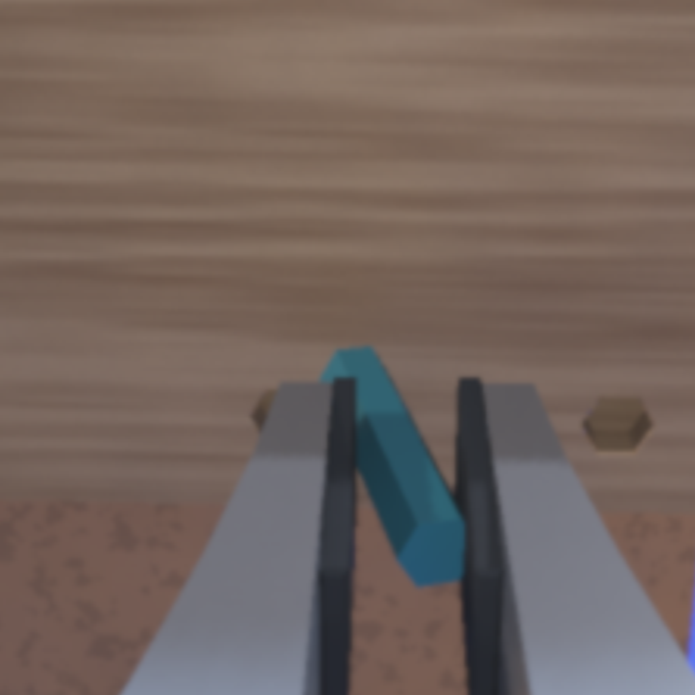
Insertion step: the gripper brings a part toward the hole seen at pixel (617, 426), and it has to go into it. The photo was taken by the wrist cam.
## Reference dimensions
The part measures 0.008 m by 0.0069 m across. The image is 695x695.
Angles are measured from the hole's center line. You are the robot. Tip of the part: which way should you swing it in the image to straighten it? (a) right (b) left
a

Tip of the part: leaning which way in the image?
Left

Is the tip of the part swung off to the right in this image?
No.

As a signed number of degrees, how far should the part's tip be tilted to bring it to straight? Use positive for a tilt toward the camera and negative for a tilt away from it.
-1.6°

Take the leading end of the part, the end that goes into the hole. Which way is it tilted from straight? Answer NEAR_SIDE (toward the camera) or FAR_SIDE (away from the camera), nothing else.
NEAR_SIDE

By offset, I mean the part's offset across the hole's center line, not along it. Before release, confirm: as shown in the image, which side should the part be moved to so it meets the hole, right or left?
Right

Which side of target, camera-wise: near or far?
Near.
